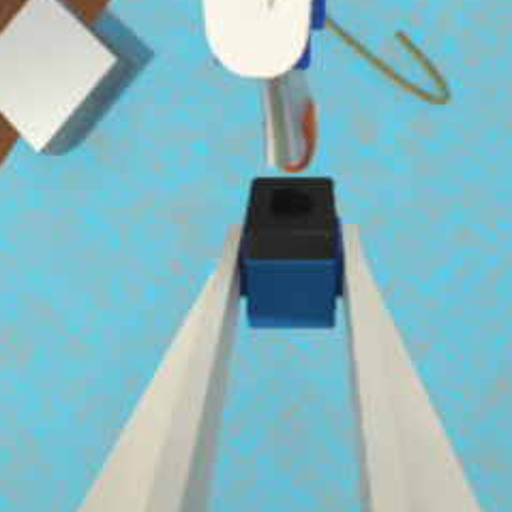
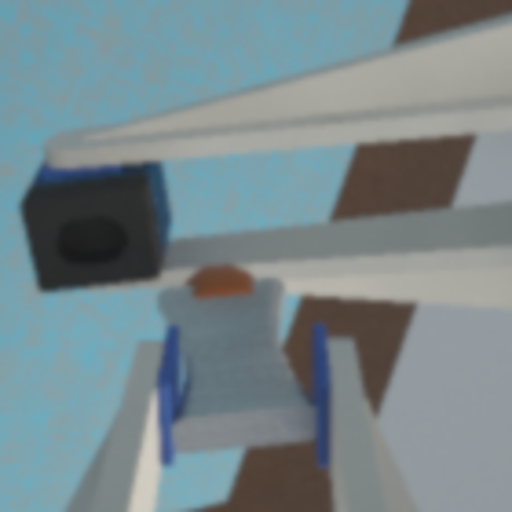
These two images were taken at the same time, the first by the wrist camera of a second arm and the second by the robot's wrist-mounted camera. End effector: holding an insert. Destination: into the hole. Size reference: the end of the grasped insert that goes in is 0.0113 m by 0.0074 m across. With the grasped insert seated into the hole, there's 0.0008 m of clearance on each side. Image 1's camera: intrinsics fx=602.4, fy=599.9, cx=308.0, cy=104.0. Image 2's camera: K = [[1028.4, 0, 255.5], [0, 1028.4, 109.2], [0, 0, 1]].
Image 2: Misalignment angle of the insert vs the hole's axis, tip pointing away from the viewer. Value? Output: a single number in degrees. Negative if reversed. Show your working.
Tip at [217, 278]
30 mm back along its center line: [244, 414]
If it were straight, that would be at [207, 393]
The difference has a component of 14.9 px away from the viewer
At about 6.93 px/mm, that's 14.9 / 6.93 = 2.2 mm
Its tail end leans asin(2.2 / 30) = 4° that way, so its tip points toward the viewer
So: -4

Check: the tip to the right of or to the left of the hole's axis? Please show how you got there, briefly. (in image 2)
Tip at [217, 278], hole at [90, 241]
Gap along the axis ≈ 21.9 mm
Pushed straight in, it lands at [223, 217]
Its miss has a component of 123.7 px to the right
Scale that way ≈ 5.83 px/mm
Offset = 123.7 / 5.83 = 21.2 mm
So: Right

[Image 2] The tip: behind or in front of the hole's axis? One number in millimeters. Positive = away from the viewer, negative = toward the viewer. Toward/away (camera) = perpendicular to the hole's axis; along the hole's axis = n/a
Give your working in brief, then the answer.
Image 2: tip at [217, 278], hole at [90, 241]
Image 1: tip at [295, 158], hole at [291, 202]
Let g be the gap along the axis, d the offset away from image 2's camera, and s the offset to the right in image 2
s ≈ 21.2 mm
In image 2 it looks -0.9 mm out along the axis: 0.46 g + 0.88 d - 0.11 s = -0.9
In image 1 it looks 6.7 mm out along the axis: 0.86 g + 0.2 d - 0.48 s = 6.7
Solving: g = 21.9 mm, d = -9.8 mm
So: -9.8

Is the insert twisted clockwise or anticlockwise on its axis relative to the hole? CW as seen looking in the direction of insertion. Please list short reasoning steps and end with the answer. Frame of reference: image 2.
Across its tip, its midline runs from [193, 280] to [241, 275]
Matched to the hole, that would run from [193, 282] to [241, 273]
So it's rolled about 7° clockwise
So: Clockwise

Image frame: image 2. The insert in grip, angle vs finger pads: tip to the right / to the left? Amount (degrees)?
9° left

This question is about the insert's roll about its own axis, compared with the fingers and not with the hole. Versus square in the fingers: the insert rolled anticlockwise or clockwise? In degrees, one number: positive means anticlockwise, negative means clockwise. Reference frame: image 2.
-1

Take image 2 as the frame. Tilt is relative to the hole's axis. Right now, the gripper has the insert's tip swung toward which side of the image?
Left

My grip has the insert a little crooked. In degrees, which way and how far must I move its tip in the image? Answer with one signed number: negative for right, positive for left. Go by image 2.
-10°

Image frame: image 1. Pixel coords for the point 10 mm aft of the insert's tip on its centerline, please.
[286, 104]

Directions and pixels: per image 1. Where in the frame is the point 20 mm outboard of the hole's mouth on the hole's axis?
[290, 113]

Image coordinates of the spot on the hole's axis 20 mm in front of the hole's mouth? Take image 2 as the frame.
[70, 298]

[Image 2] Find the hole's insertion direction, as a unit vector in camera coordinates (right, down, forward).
[0.01, -0.32, 0.95]

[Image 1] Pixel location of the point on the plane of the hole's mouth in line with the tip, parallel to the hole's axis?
[296, 273]

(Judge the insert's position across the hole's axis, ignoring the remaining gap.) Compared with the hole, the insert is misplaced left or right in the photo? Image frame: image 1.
Right

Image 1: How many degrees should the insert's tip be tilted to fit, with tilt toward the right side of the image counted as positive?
-8°

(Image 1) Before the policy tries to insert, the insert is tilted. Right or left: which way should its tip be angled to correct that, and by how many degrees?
Left, 8 degrees
